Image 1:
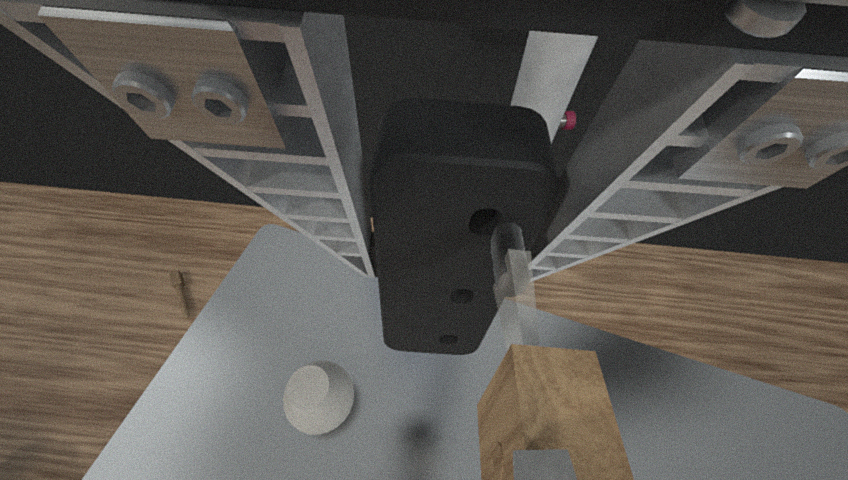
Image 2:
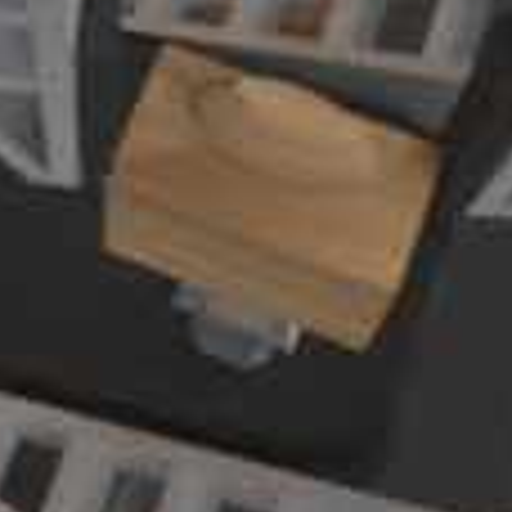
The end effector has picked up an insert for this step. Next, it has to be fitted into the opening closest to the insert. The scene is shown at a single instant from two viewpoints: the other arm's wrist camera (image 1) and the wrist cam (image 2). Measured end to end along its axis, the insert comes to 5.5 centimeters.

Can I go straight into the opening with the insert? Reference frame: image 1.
No. Swing the insert's rear end 2° to the left and 8° away from the viewer, pivoting on its leading end. Roll it 2° anticlockwise, as seen from its rear end. Move the insert 3.7 mm to the left and 0.7 mm toward the viewer. Then push it straight in.
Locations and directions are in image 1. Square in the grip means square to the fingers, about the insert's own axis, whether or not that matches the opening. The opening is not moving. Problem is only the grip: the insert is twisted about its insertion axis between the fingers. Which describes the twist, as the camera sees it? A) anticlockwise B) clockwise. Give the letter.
B
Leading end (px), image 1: [505, 235]
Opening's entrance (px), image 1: [485, 222]
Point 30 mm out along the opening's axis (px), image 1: [494, 378]
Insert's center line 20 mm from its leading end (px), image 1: [519, 326]
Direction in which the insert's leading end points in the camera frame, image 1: [0.04, -0.72, 0.69]
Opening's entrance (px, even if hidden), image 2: [245, 304]
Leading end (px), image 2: [232, 333]
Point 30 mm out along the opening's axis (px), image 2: [218, 180]
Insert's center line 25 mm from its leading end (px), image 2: [254, 250]
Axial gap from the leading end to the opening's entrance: 3.0 mm
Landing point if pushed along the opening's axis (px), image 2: [234, 343]
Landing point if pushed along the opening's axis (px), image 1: [504, 223]
